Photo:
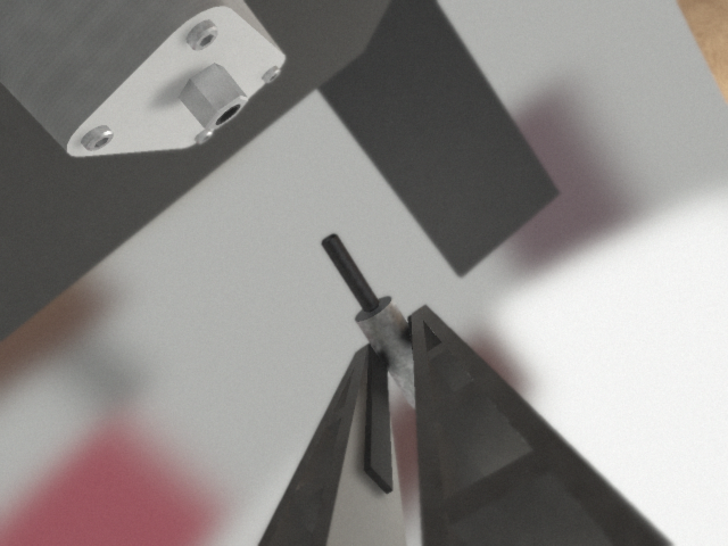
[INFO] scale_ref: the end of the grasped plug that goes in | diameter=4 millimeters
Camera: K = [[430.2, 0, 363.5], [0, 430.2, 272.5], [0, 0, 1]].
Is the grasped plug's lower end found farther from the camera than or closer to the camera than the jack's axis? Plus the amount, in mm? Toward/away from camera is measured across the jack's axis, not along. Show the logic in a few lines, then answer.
Leading end at (327, 236), jack at (228, 114)
Gap along the axis ≈ 29.6 mm
Pushed straight in, it lands at (226, 114)
Its miss has a component of 1.1 px closer to the camera
Scale that way ≈ 1.28 px/mm
Offset = 1.1 / 1.28 = 0.9 mm
=> closer, 0.9 mm
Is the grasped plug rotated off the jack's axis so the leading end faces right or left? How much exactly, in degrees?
right, 7°
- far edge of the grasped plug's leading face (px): (327, 236)
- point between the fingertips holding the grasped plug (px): (396, 337)
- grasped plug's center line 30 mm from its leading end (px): (401, 352)
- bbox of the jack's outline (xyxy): [219, 106, 237, 122]
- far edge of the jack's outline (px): (229, 116)
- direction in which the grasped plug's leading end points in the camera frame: [-0.52, -0.83, -0.22]
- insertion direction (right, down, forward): [-0.62, -0.75, -0.23]
